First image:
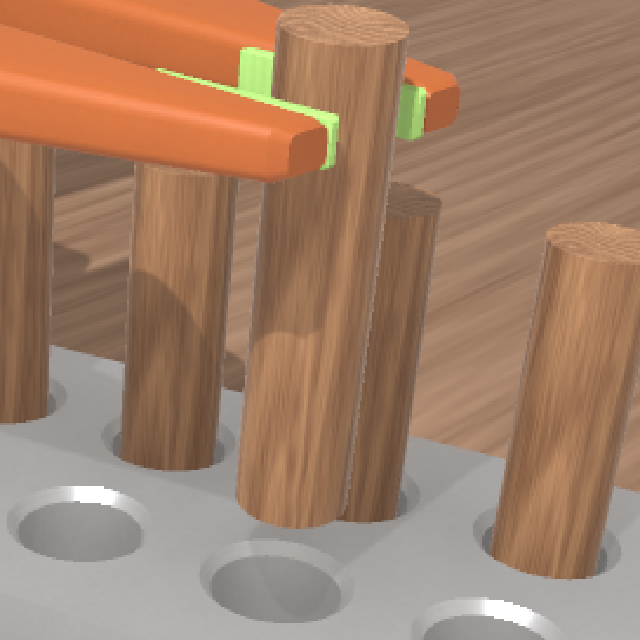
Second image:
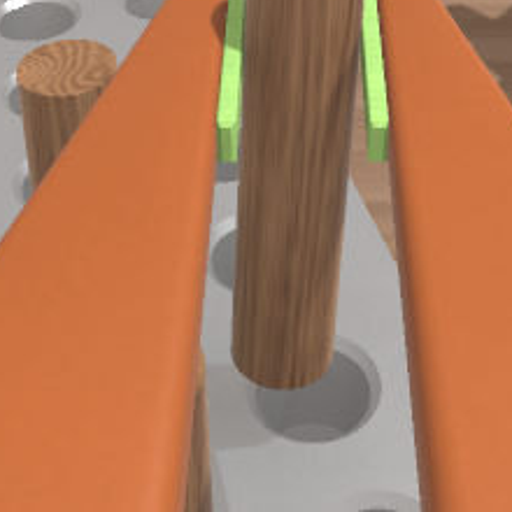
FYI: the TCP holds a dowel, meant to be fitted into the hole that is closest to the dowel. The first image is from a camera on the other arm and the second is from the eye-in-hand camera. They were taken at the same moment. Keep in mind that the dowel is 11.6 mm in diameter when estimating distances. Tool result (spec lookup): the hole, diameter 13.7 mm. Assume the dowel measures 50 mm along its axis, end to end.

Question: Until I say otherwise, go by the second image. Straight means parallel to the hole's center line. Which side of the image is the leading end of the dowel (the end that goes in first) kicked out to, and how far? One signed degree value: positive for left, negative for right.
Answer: 3°
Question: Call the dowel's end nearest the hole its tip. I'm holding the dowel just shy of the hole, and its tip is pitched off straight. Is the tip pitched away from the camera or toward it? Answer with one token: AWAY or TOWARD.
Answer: TOWARD
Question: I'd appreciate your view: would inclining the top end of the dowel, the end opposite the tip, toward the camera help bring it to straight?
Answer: Yes
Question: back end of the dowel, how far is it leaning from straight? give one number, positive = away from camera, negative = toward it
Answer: +2°
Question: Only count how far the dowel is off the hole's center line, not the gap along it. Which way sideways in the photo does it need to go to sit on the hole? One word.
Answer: right
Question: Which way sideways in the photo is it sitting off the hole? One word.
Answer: left
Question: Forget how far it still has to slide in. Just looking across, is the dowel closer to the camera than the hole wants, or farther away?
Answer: closer
